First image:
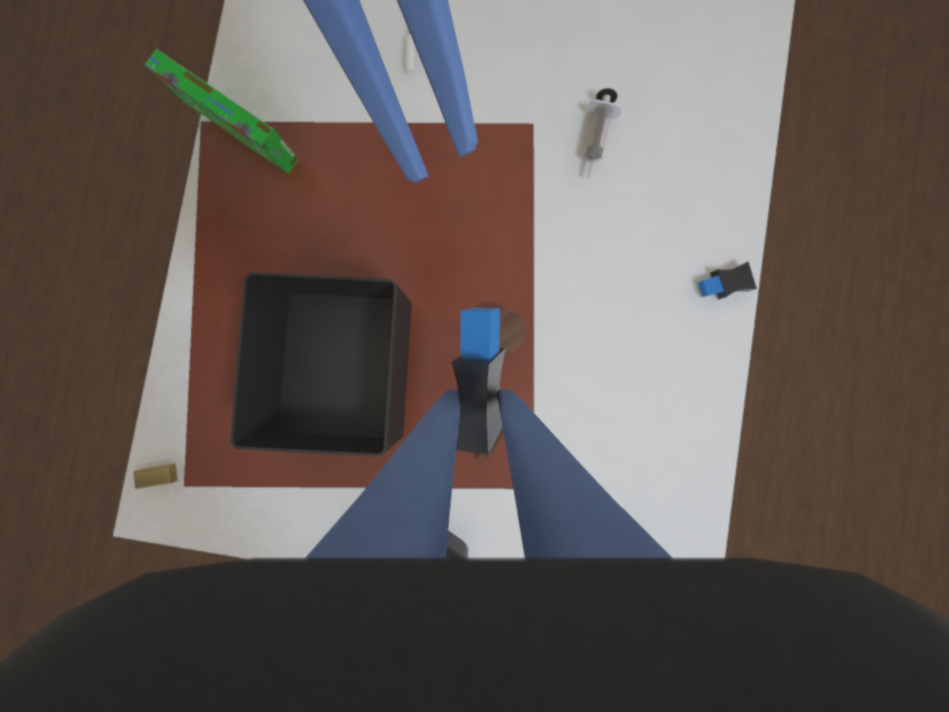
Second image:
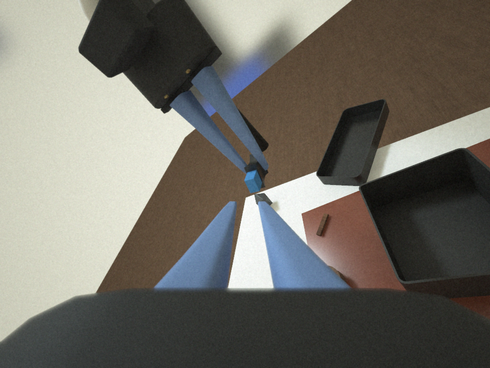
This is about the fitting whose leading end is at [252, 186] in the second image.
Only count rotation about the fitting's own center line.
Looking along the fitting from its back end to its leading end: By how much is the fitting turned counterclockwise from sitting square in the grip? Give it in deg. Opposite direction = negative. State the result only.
15
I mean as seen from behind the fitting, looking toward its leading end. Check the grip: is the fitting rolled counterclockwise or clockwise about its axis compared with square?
counterclockwise
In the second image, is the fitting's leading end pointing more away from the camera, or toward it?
toward
